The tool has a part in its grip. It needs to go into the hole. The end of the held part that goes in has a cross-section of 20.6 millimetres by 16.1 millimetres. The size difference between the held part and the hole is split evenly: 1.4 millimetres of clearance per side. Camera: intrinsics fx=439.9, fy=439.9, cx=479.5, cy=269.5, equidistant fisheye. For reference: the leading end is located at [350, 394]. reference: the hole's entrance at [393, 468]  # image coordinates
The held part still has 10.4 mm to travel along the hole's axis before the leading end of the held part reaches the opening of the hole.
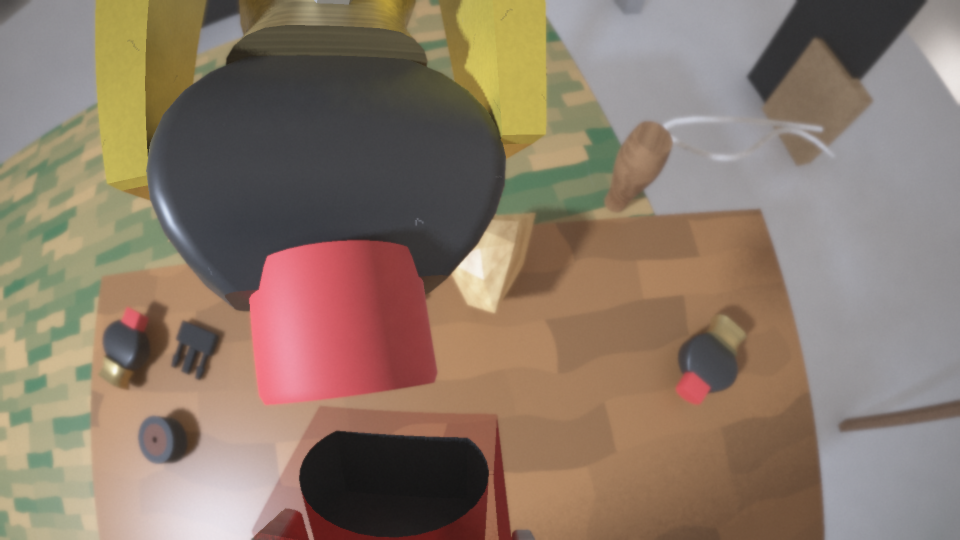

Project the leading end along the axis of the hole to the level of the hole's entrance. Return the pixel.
[358, 466]

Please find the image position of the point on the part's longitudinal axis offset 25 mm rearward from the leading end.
[328, 190]

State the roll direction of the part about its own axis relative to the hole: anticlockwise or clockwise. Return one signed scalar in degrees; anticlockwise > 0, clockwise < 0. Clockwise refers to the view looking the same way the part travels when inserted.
+23

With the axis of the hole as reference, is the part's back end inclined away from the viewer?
yes

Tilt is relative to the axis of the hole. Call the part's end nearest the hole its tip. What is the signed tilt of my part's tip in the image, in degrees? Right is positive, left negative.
4°

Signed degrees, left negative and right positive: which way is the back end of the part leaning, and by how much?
-4°

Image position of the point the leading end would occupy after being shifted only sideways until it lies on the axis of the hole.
[387, 396]

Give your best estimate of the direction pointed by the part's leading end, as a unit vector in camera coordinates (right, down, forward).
[0.17, 0.96, -0.22]

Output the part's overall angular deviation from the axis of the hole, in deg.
29 degrees
